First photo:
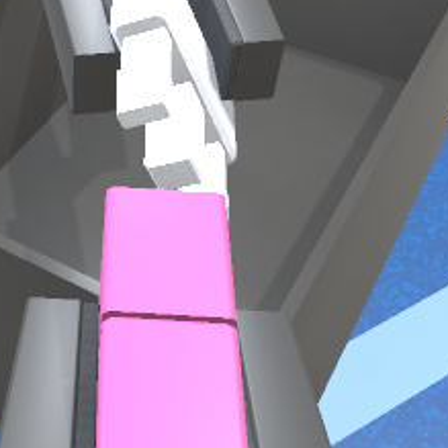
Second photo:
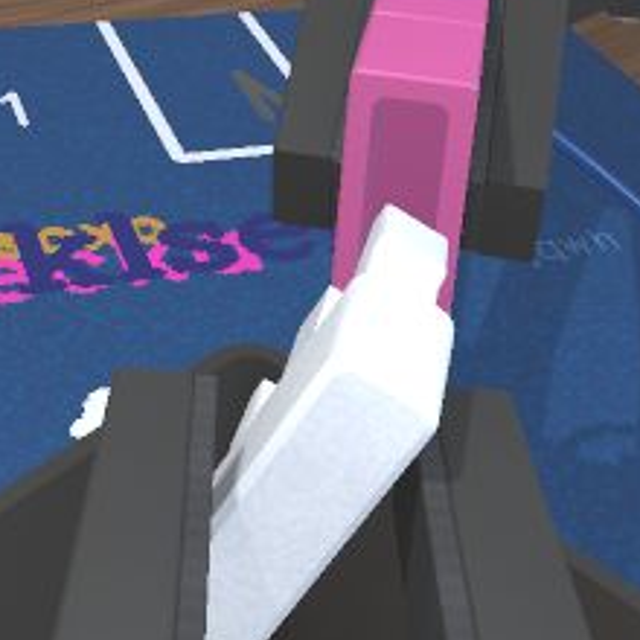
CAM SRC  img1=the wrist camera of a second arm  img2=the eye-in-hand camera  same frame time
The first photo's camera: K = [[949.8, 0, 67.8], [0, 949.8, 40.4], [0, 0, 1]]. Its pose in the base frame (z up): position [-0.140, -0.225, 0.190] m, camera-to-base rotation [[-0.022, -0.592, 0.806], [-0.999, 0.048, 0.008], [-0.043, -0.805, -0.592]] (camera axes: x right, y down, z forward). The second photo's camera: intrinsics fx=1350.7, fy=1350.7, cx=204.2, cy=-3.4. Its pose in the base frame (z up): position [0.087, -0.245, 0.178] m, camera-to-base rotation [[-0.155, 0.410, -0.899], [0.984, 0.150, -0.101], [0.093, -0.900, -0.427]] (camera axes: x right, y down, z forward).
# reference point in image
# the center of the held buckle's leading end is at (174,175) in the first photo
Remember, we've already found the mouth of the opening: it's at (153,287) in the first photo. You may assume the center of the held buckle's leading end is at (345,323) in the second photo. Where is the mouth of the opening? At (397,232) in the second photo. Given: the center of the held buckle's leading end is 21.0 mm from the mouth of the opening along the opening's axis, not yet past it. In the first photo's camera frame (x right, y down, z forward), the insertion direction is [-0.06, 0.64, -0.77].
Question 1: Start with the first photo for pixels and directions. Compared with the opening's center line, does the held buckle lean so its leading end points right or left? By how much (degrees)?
2.2° left

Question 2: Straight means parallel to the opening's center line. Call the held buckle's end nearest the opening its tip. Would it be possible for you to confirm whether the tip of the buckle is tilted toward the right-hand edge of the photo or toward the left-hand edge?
It is tilted toward the left-hand edge.

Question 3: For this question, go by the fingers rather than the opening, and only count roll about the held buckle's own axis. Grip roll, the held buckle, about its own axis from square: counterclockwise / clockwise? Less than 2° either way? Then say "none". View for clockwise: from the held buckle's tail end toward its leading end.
clockwise

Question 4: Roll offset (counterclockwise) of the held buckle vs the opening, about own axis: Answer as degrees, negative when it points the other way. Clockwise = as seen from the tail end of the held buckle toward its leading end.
-25.1

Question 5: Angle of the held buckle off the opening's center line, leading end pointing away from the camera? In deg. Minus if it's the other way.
-0.3

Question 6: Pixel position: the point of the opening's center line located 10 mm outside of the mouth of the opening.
(153,230)

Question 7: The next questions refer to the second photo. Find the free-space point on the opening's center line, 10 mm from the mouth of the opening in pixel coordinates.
(388,275)

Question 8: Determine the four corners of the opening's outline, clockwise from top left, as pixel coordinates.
(373,94), (450,105), (419,360), (348,348)

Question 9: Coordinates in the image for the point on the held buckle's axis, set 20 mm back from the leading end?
(309,440)

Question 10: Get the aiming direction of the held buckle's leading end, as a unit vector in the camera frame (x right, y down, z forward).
[0.27, -0.34, 0.90]

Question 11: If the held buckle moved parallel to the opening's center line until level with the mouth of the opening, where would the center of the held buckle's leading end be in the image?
(368,226)

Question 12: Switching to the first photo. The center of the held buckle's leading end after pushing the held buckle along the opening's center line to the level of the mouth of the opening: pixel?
(179,288)
